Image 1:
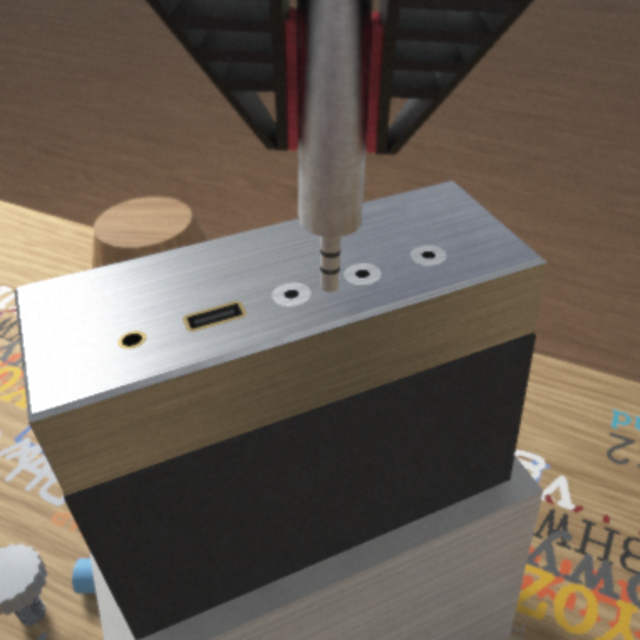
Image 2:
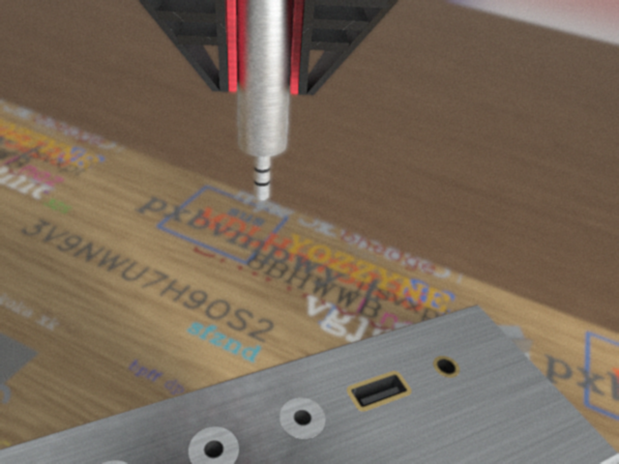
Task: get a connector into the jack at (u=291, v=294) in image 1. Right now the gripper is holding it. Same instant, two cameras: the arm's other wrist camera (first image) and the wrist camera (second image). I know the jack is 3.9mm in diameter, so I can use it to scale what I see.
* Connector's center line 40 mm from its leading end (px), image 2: (264,20)

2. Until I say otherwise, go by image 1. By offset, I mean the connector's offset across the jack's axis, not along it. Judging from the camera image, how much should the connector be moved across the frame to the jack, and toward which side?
8.0 mm toward the left
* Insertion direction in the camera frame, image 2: [-0.14, 0.79, 0.59]
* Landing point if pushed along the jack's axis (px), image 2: (251,290)

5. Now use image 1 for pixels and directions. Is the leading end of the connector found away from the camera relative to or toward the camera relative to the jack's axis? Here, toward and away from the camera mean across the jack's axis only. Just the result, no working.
Toward

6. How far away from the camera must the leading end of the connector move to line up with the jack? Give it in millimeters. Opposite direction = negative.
38.1
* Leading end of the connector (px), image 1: (329,288)
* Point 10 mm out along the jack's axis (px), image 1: (287,261)
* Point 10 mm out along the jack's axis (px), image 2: (309,388)
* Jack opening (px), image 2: (302,417)
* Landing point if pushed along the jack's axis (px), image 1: (337,401)
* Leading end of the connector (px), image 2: (261,197)
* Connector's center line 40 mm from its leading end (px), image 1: (333,63)

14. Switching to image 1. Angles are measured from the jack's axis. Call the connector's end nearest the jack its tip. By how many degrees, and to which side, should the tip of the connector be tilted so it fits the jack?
4° to the right

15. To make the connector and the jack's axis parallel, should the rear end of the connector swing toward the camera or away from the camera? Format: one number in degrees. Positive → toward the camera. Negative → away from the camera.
1
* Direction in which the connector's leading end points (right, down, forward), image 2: [-0.07, 0.78, 0.62]
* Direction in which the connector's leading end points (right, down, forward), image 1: [-0.07, 0.78, 0.62]
